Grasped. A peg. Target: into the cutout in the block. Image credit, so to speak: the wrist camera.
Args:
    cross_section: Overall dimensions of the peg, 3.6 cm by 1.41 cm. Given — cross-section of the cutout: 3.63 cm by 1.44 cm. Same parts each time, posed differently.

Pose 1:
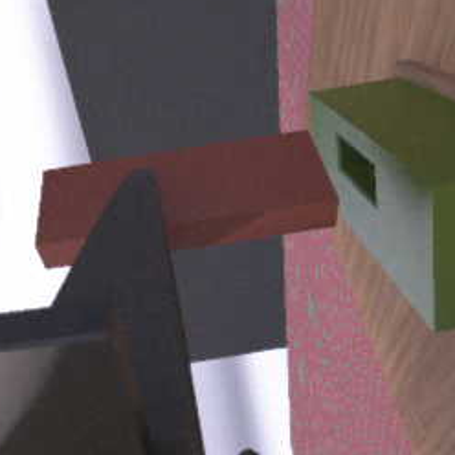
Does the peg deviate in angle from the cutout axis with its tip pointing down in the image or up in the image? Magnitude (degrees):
1° down

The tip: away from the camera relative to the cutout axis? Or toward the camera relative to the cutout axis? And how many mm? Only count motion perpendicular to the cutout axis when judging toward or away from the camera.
2.5 mm toward

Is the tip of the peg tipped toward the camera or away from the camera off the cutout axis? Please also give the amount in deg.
0°
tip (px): (321, 175)
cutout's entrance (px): (354, 167)
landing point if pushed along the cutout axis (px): (357, 169)

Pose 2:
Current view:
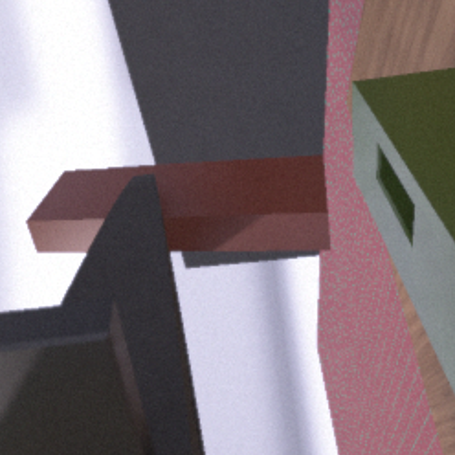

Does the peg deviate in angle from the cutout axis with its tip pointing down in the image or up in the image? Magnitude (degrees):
4° down

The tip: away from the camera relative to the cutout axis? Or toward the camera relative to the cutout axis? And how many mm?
3.1 mm toward

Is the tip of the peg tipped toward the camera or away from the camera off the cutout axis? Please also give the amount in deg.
8° toward
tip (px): (326, 199)
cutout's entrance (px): (393, 190)
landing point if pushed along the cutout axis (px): (396, 191)

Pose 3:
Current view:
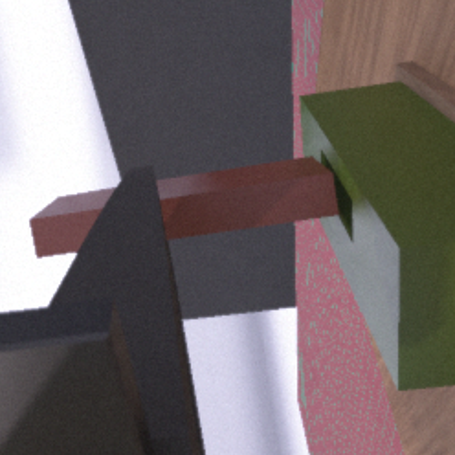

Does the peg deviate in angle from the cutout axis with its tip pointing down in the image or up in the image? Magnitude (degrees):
1° up

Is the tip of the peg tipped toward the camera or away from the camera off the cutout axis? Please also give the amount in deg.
2° toward
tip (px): (324, 183)
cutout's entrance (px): (335, 192)
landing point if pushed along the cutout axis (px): (329, 182)

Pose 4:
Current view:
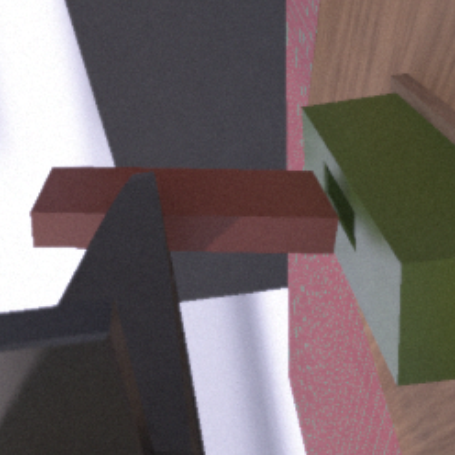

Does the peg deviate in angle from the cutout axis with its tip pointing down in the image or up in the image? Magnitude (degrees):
9° down

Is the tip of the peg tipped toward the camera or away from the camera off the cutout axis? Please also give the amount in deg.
5° away
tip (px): (322, 209)
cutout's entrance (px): (338, 202)
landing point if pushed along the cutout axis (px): (340, 206)
